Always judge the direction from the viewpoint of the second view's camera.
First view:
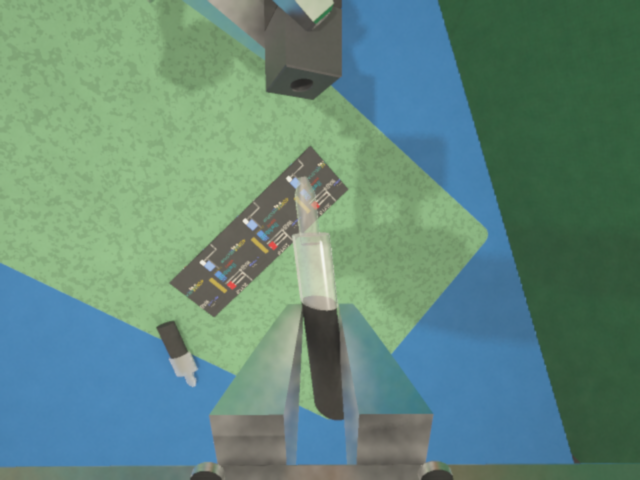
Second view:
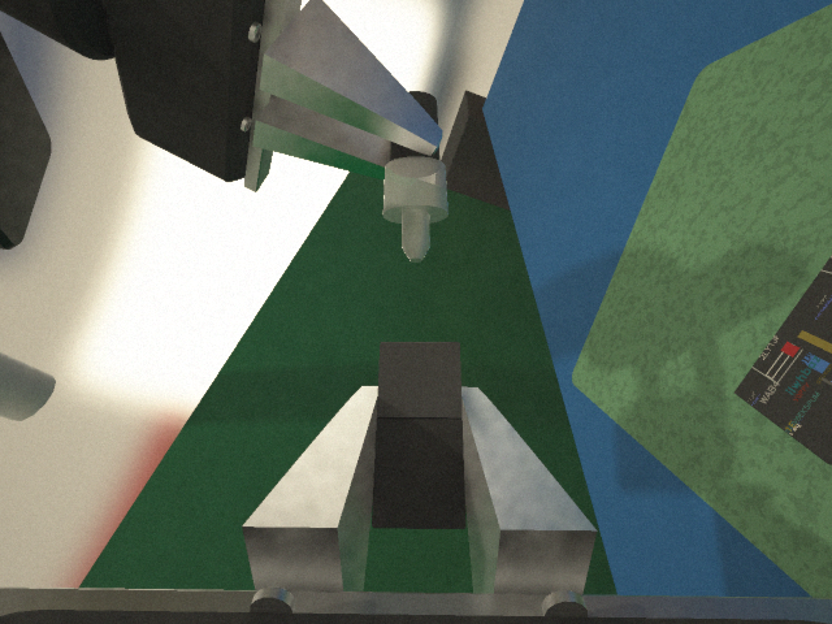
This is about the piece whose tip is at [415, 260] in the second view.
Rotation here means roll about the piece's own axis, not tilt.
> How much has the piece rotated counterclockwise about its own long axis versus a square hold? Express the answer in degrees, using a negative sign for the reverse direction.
+26
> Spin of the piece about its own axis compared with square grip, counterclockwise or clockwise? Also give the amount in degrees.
Counterclockwise, 26°
